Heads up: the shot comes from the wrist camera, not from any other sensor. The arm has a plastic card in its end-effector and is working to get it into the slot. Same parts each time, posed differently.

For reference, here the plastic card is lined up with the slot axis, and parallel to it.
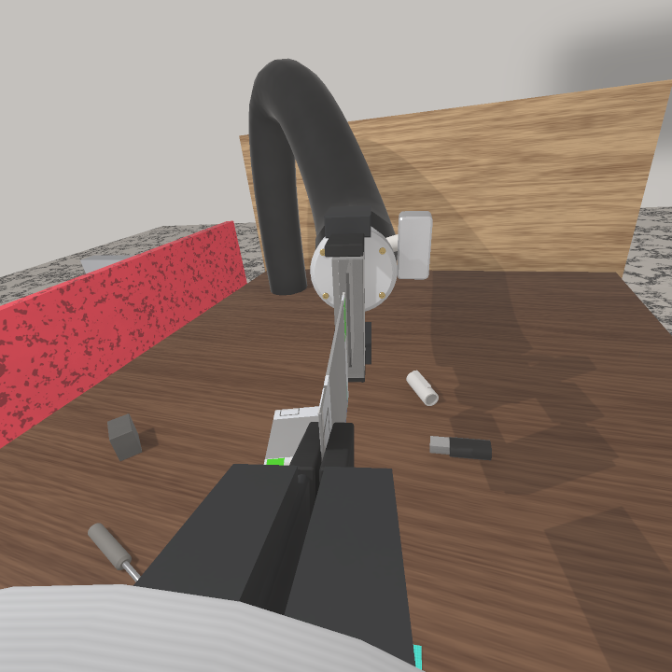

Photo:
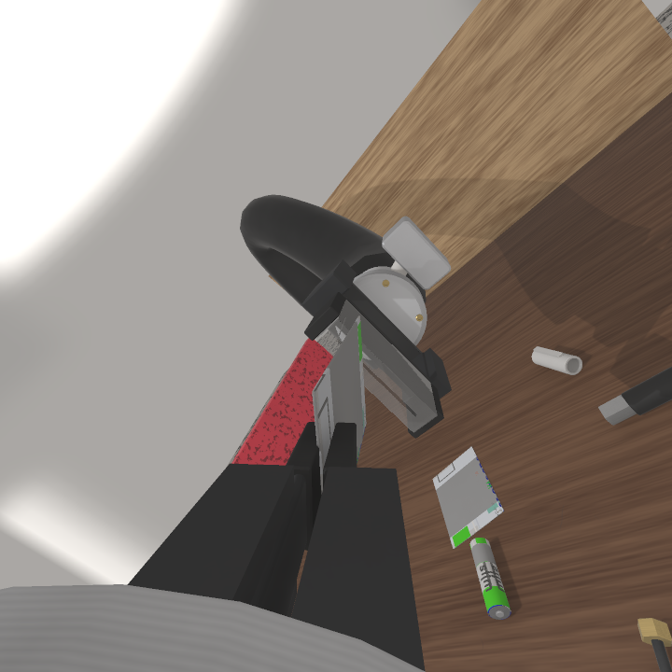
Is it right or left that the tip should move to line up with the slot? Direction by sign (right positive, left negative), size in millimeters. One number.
7.5
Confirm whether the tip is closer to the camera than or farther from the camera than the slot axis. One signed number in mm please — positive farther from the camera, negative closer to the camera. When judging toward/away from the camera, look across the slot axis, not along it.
-4.1
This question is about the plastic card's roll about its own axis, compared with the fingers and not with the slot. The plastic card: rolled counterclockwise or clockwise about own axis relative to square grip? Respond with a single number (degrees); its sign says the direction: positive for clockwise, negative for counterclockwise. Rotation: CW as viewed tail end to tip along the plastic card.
-3
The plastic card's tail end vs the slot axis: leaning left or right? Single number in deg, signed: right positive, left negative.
-3
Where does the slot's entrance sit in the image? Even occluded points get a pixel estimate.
(377, 378)
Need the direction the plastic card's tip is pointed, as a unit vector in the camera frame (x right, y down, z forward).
[0.19, -0.26, 0.95]

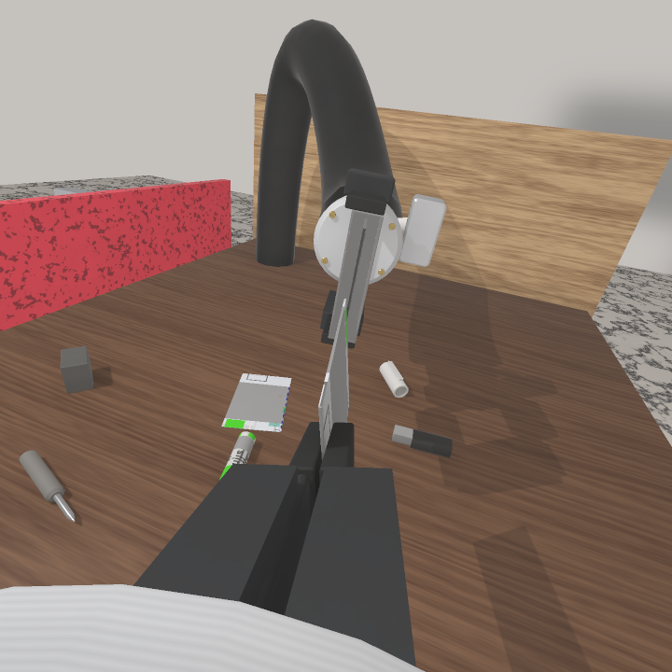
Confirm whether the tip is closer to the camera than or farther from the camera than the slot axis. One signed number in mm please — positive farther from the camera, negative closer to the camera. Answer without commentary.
25.3
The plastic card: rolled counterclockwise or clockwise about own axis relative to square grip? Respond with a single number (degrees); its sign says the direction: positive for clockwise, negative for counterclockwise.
0
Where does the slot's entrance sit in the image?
(353, 282)
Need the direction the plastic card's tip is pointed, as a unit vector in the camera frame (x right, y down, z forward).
[0.09, -0.38, 0.92]

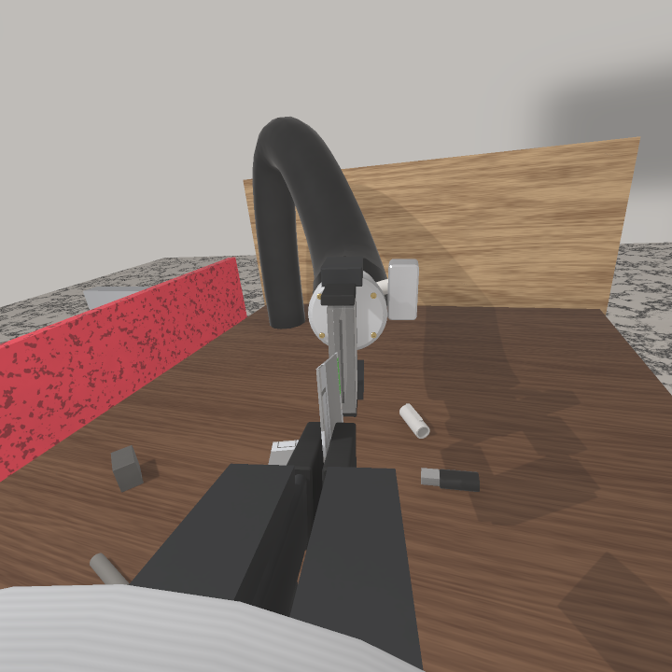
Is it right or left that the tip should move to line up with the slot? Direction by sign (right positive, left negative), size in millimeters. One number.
-2.9
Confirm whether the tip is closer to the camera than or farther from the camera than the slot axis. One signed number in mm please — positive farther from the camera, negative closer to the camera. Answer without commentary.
1.7
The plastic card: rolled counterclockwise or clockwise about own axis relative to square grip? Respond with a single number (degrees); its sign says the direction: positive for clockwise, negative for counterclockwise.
-4
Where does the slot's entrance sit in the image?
(342, 363)
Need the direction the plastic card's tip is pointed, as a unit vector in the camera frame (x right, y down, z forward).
[0.06, -0.01, 1.00]

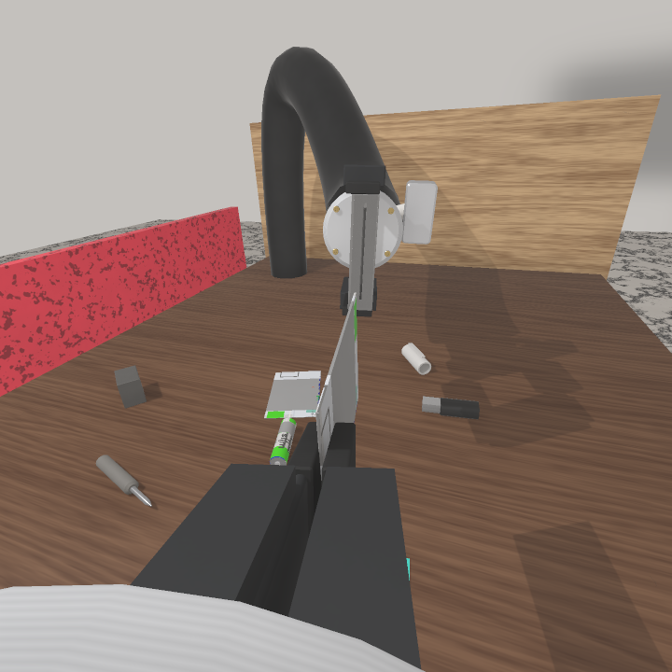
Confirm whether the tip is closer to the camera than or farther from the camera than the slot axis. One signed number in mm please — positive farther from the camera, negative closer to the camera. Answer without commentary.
28.1
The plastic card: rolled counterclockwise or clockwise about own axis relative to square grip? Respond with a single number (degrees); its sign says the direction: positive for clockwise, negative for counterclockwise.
0
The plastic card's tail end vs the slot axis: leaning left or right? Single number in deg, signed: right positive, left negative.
-4
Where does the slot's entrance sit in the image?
(362, 256)
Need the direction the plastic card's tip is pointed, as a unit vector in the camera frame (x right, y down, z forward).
[0.15, -0.42, 0.89]

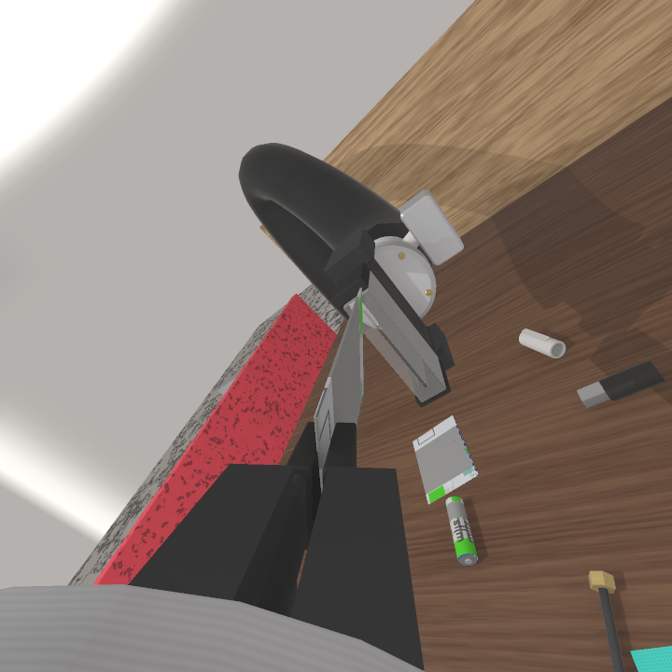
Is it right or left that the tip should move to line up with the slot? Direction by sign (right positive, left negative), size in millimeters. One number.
16.7
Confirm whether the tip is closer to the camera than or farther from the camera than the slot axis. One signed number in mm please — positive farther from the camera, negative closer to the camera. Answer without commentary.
-13.0
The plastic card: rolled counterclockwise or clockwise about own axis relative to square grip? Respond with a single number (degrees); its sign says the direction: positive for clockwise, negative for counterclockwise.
0
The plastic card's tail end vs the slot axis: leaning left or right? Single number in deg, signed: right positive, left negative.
-4
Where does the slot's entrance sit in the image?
(396, 350)
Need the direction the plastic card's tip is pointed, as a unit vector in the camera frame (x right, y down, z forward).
[0.18, -0.46, 0.87]

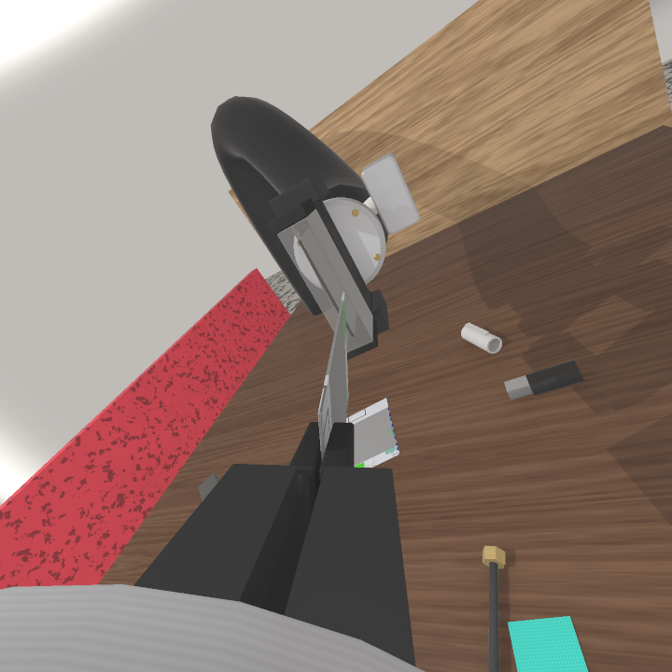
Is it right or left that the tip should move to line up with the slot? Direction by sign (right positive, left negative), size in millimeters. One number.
-14.1
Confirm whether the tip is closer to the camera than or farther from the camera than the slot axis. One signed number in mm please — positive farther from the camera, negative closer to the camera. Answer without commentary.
18.8
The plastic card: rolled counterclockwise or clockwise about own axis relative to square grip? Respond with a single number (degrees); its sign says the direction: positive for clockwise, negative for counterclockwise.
0
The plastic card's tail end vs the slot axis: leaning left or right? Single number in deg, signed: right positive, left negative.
0
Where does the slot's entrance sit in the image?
(327, 291)
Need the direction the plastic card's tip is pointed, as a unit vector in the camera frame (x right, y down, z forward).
[0.08, -0.43, 0.90]

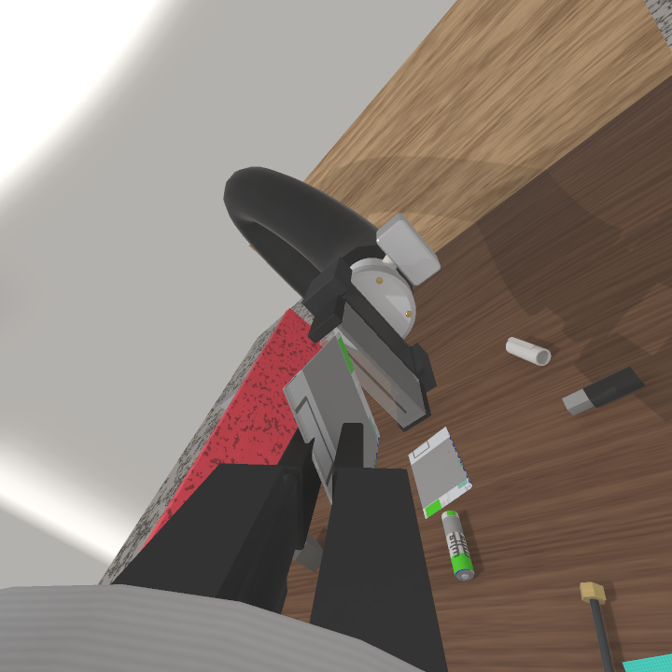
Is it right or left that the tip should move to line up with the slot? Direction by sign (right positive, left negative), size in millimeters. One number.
7.6
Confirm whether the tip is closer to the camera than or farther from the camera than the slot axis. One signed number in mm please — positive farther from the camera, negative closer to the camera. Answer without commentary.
-8.4
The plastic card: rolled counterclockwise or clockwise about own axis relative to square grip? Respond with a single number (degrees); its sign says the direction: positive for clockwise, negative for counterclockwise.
-21
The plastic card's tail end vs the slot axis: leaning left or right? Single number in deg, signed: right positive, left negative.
-5
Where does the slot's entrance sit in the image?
(374, 380)
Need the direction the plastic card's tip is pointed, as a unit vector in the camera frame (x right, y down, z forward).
[0.16, -0.18, 0.97]
